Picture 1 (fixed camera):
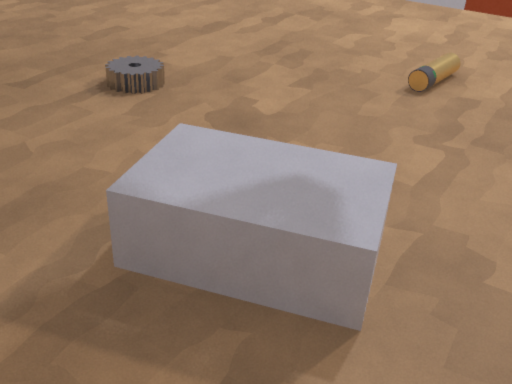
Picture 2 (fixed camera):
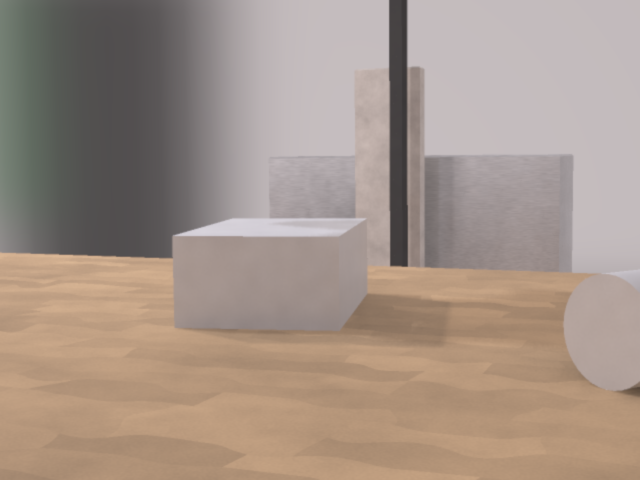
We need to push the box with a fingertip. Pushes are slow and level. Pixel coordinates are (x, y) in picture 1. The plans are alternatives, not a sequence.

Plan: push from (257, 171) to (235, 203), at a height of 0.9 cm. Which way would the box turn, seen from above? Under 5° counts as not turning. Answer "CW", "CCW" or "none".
CCW

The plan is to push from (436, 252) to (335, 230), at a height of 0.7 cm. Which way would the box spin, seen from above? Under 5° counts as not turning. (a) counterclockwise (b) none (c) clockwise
a

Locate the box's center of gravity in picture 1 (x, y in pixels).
(258, 213)

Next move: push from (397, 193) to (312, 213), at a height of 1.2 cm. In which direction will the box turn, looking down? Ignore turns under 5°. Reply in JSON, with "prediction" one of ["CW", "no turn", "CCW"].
{"prediction": "CW"}

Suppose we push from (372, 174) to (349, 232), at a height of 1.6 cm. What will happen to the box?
It slides, and turns clockwise by about 30° (seen from above).

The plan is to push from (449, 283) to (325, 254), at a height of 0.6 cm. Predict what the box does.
It slides along with almost no turn.
